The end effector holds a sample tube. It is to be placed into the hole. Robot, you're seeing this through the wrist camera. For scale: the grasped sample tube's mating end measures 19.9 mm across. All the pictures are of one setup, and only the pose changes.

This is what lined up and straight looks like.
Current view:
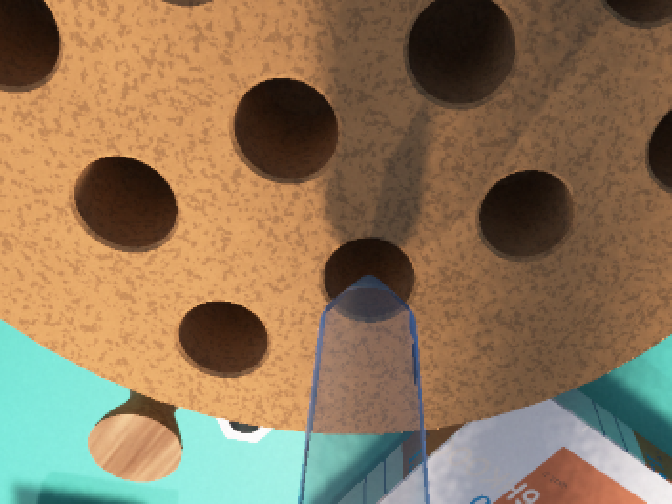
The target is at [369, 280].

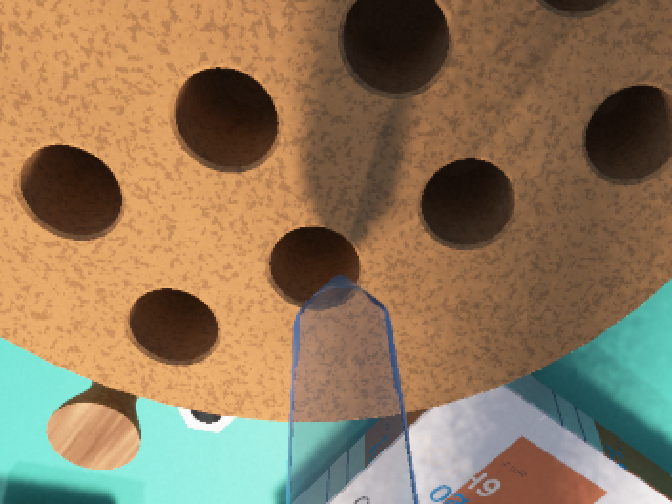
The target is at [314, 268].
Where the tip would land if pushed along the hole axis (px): [341, 270]

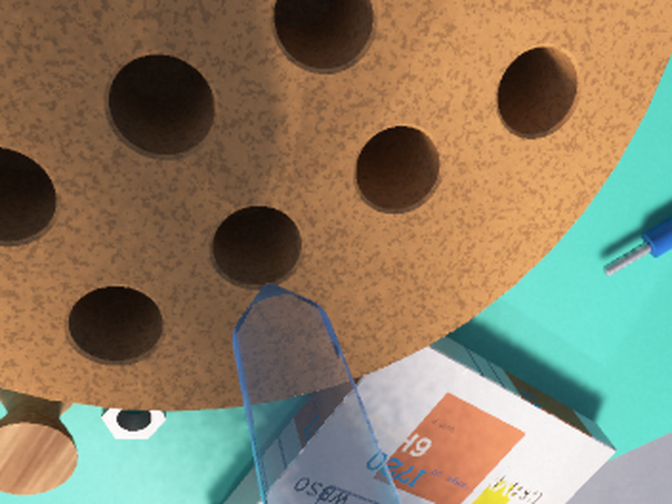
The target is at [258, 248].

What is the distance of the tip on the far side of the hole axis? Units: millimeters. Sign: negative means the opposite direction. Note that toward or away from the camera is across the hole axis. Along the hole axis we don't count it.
2.8

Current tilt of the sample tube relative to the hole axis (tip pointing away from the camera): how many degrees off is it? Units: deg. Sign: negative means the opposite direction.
0.0
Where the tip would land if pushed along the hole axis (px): [260, 258]

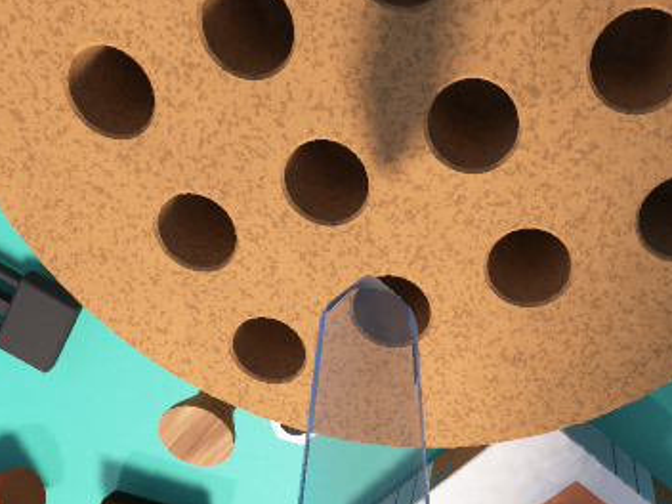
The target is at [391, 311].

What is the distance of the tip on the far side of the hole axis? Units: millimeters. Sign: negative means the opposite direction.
-18.5
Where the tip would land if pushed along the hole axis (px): [385, 242]

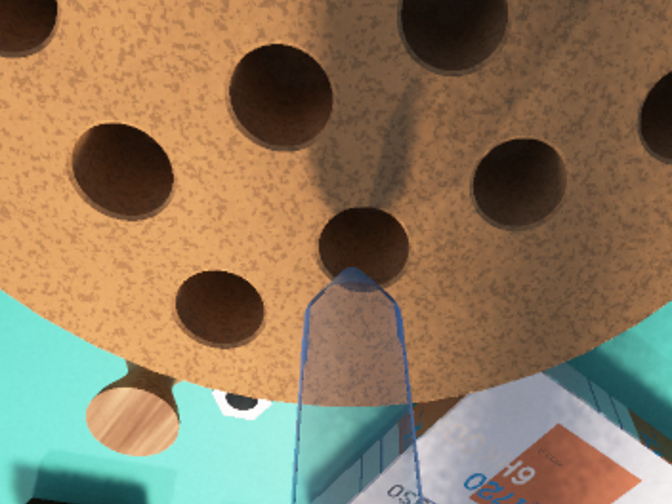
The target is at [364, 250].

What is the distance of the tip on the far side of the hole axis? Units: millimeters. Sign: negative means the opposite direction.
2.9

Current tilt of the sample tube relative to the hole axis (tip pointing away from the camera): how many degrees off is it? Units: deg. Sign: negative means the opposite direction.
-1.7
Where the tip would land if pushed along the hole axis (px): [353, 260]

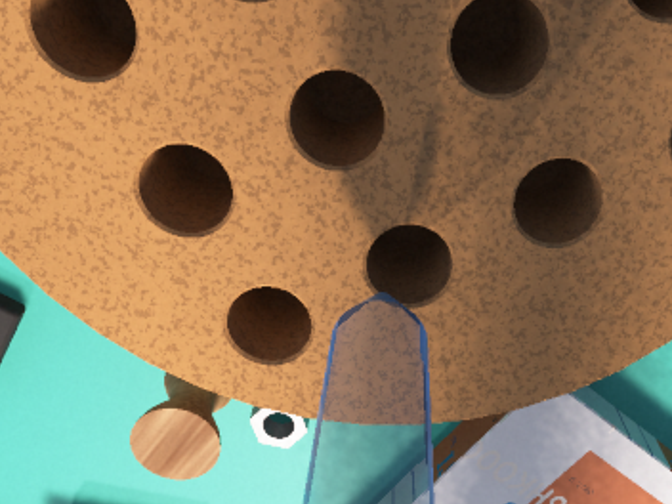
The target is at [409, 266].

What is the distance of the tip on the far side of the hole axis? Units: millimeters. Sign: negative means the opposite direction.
3.4

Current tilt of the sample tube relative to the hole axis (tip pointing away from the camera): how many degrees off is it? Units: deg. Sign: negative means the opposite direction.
-1.9
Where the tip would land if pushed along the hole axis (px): [382, 280]
